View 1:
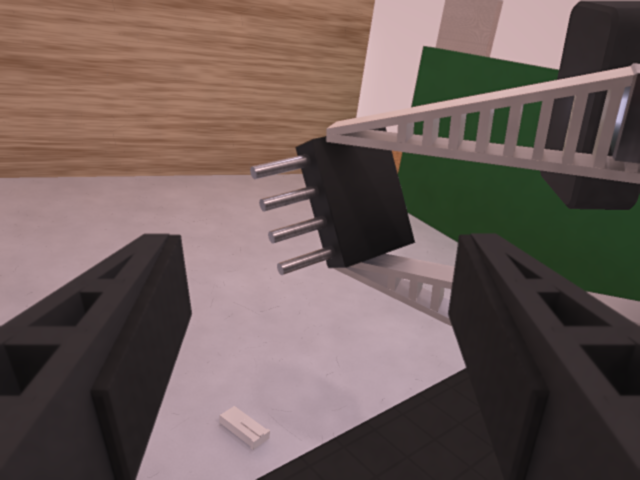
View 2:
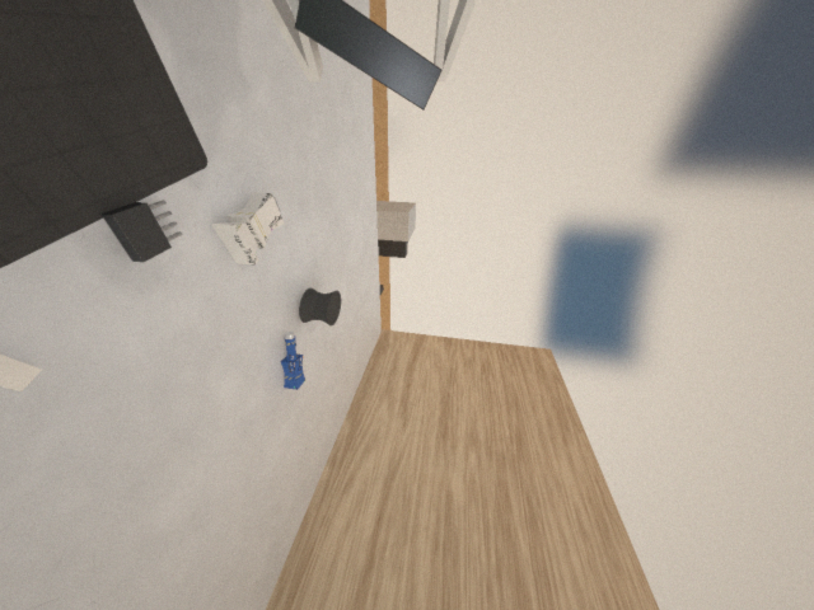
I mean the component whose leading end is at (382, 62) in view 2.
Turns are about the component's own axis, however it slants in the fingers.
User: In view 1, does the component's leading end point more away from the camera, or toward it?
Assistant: toward
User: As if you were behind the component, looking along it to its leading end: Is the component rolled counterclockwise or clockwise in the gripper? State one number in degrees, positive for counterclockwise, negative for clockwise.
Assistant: -27
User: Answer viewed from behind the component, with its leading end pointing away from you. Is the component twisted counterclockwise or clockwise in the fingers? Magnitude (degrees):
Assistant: clockwise, 27 degrees
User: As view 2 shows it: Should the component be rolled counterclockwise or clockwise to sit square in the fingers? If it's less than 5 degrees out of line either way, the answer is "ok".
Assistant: counterclockwise
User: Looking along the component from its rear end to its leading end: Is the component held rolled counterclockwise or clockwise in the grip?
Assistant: clockwise
